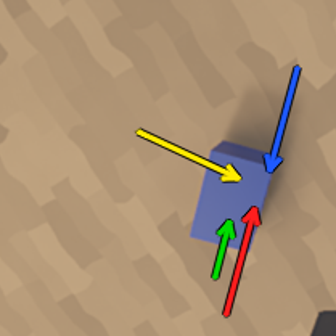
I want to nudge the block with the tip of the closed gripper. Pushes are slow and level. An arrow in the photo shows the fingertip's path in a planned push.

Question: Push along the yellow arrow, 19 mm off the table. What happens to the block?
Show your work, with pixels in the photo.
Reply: The push goes from (139, 132) to (237, 178).
In the photo, it goes mostly right.
The center of mass is at (235, 194). Projected to the push's height, it's at (232, 198).
The push's line passes above the center of mass.
Pushing right, above the center of mass, turns it clockwise.
Answer: It slides, and turns clockwise by about 45° (seen from above).
